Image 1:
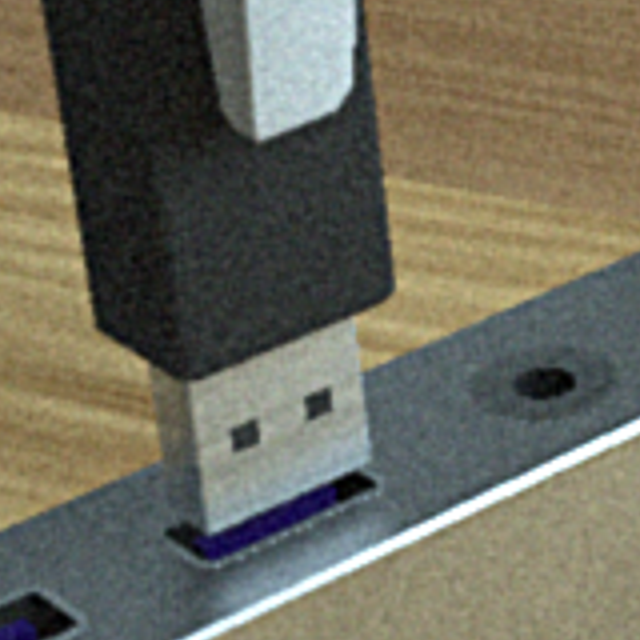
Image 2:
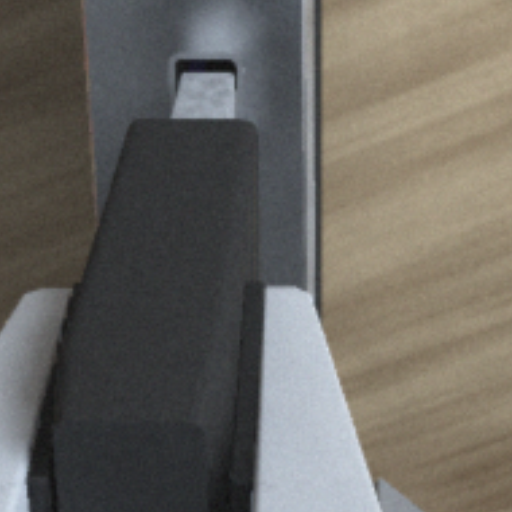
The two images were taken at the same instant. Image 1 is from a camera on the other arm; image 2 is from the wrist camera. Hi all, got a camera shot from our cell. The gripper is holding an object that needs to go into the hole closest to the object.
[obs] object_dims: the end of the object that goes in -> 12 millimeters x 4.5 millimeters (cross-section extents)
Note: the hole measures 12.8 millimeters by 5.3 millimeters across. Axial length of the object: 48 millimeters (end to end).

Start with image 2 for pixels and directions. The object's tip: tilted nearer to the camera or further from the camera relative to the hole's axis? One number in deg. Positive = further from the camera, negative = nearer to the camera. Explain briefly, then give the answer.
Tip at [210, 135]
30 mm back along its center line: [170, 336]
If it were straight, that would be at [172, 336]
The difference has a component of 0.3 px nearer to the camera
At about 12.38 px/mm, that's 0.3 / 12.38 = 0.0 mm
Its rear end leans asin(0.0 / 30) = 0° that way
=> 0

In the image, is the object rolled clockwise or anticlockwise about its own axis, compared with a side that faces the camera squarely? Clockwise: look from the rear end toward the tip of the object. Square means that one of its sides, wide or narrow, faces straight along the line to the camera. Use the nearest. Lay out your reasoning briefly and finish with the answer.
Across its tip, its midline runs from [183, 135] to [236, 136]
Square to the camera, that would run from [184, 130] to [236, 141]
So it's rolled about 12° anticlockwise
=> Anticlockwise

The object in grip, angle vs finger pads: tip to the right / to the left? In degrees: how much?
Right, 2°
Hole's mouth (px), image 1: [272, 509]
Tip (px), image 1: [272, 486]
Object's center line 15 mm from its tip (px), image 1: [242, 271]
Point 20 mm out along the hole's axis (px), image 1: [232, 221]
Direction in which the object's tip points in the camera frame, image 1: [0.01, 0.87, 0.50]
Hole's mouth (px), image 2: [207, 126]
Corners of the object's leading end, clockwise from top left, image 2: [181, 71], [234, 72], [237, 198], [186, 197]
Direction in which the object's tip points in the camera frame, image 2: [0.02, -0.39, 0.92]
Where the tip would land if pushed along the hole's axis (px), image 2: [211, 126]
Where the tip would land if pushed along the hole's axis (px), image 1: [275, 511]

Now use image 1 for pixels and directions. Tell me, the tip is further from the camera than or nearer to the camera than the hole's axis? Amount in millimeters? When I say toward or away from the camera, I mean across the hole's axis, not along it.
Nearer, 0.3 mm
